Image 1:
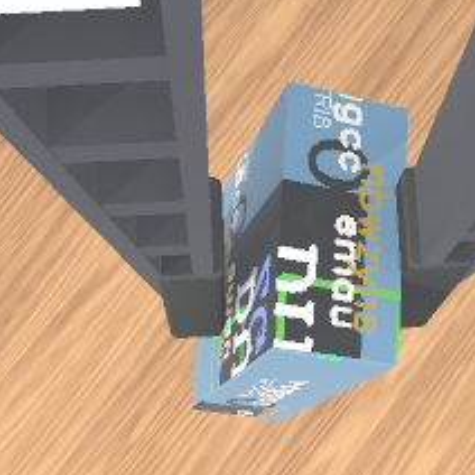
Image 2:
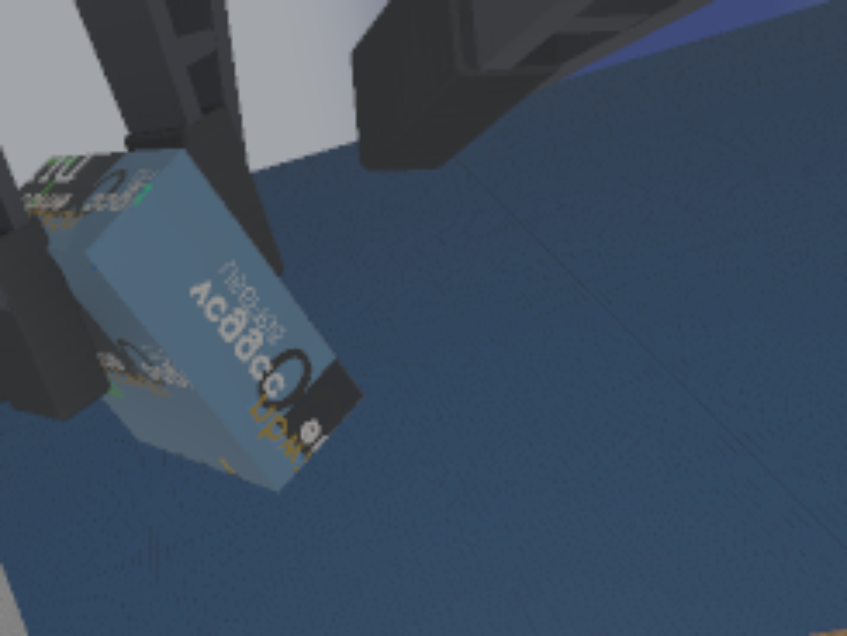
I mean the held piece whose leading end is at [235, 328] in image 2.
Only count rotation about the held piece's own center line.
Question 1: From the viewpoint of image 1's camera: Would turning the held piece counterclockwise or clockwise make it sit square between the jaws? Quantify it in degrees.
Counterclockwise, 16 deg
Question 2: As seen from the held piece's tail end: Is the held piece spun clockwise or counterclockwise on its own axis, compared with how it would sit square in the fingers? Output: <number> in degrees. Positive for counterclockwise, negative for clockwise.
-16
